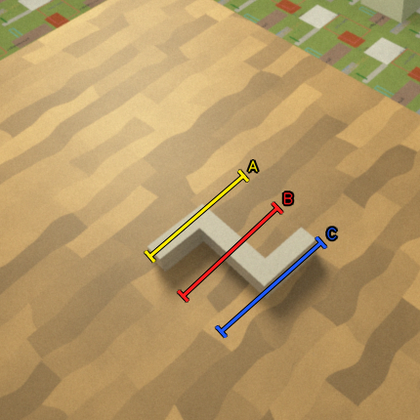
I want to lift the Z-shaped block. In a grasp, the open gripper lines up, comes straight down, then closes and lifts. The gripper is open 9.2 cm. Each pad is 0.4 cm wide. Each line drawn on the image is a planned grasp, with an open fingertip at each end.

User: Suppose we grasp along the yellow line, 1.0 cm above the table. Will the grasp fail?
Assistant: Yes.
